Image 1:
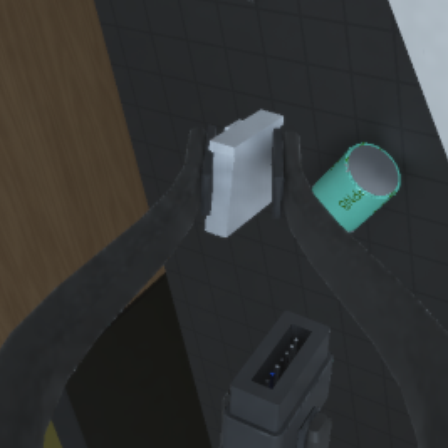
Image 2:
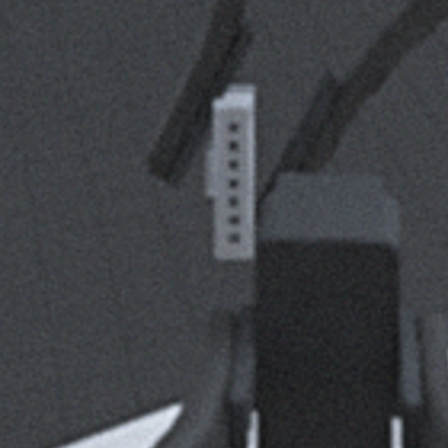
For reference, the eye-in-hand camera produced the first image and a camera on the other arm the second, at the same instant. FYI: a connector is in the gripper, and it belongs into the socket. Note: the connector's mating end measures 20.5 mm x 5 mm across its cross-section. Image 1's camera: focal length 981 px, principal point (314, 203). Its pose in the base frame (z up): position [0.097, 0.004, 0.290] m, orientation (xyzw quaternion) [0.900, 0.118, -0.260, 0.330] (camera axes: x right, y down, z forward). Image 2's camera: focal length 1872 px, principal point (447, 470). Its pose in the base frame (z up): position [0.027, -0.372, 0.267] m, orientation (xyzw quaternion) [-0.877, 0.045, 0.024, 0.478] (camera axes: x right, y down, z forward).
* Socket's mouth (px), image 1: (282, 355)
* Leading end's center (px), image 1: (239, 216)
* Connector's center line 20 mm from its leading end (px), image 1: (248, 130)
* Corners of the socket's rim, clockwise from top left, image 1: (292, 323), (312, 331), (272, 389), (250, 380)
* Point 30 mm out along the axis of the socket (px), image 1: (291, 257)
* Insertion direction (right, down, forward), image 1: [-0.08, 0.79, 0.60]
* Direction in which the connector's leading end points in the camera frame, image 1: [-0.12, 0.89, 0.44]
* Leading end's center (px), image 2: (233, 183)
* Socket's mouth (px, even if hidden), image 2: (327, 286)
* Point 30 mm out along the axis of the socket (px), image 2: (329, 199)
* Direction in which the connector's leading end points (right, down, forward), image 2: [0.10, 0.30, -0.95]
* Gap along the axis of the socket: 35.5 mm
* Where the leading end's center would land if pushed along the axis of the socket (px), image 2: (218, 285)
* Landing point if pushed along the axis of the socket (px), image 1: (233, 334)
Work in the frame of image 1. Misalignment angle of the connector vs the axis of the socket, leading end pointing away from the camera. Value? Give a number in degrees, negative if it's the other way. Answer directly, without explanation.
-11
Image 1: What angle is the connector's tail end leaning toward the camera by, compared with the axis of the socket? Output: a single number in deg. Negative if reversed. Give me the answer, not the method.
-11
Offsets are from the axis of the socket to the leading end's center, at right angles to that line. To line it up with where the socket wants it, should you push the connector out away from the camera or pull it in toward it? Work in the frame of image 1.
Pull in
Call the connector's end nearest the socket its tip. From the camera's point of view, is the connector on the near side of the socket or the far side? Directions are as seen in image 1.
The far side.
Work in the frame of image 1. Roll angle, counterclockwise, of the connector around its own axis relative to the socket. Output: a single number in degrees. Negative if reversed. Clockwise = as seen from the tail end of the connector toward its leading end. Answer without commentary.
0
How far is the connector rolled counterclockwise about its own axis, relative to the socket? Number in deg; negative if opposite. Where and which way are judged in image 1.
0
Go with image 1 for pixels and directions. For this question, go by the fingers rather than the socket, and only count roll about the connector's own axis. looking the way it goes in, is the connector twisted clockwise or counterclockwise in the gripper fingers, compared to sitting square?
clockwise
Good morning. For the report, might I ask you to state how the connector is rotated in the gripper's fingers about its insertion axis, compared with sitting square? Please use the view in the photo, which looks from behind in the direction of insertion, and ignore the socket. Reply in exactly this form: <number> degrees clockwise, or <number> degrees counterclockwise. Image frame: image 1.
27 degrees clockwise
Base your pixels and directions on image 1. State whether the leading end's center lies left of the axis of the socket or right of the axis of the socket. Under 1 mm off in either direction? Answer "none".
Left
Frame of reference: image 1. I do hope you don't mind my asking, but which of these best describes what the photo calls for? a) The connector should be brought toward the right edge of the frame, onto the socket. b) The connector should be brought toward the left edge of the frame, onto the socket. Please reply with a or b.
a
